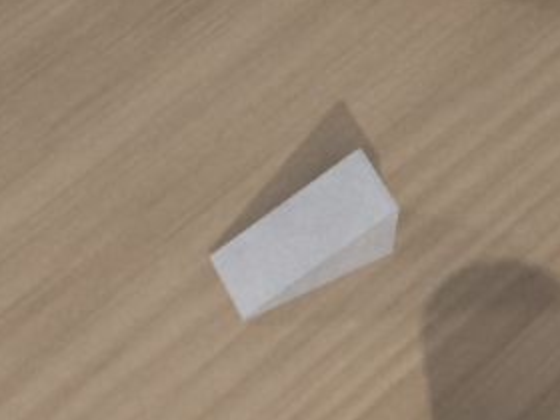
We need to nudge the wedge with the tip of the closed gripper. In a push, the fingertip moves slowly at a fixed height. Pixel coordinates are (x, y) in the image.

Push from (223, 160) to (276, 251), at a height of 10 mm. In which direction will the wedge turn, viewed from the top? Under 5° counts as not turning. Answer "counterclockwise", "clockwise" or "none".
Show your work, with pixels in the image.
In the image, it goes mostly down.
The center of mass is at (322, 232).
The push's line passes left of the center of mass.
Pushing down, left of the center of mass, turns it counterclockwise.
Answer: counterclockwise
